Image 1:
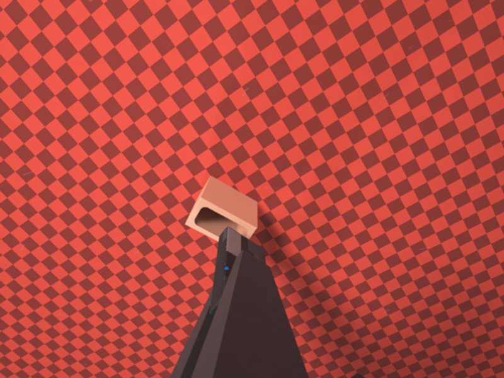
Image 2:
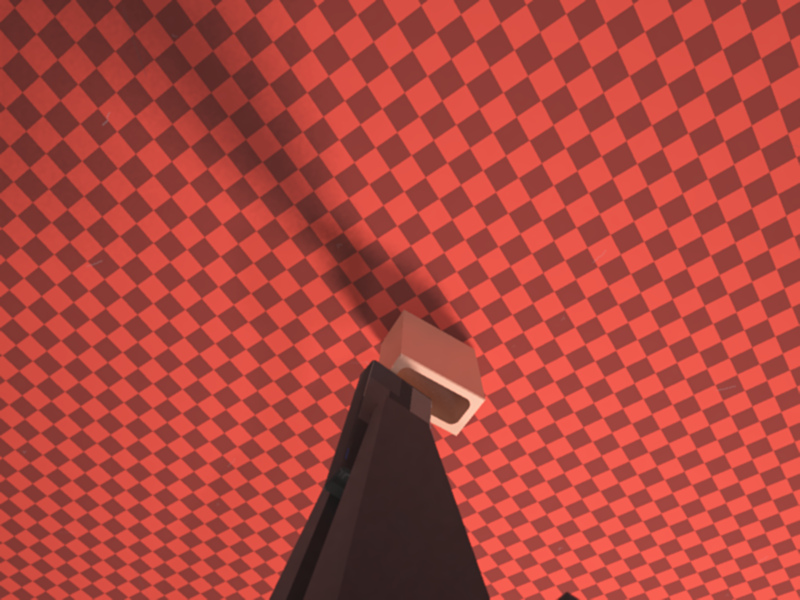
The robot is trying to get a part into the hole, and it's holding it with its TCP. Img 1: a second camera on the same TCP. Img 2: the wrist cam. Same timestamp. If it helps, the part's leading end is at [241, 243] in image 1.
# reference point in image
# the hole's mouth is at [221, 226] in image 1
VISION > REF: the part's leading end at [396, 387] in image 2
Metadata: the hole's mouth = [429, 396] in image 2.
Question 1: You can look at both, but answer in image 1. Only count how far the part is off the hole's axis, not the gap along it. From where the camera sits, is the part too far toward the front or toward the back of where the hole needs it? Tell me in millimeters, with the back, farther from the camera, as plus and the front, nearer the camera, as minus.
+5 mm
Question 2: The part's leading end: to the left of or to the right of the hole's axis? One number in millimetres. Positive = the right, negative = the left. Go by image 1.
12
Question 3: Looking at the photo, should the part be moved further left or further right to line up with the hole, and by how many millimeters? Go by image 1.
Further left, 12 mm
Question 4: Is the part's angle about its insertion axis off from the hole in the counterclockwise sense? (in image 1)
No.
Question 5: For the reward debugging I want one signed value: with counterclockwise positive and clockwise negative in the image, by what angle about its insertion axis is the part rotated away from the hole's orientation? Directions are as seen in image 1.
-6°
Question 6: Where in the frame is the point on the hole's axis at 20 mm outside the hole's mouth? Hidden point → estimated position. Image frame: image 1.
[216, 246]
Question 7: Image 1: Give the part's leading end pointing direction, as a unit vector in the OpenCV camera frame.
[-0.03, -0.38, 0.92]
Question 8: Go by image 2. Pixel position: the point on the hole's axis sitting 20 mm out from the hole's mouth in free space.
[430, 433]
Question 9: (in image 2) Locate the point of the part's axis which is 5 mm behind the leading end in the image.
[394, 395]
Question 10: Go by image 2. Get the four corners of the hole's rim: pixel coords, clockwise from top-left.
[403, 364], [473, 402], [454, 427], [385, 390]
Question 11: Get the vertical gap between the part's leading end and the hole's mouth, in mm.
5 mm
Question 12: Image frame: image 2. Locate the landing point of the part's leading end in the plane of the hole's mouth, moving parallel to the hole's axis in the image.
[396, 379]
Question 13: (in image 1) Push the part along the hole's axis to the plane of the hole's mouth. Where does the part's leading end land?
[242, 237]
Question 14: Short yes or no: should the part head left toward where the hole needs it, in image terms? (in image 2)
No
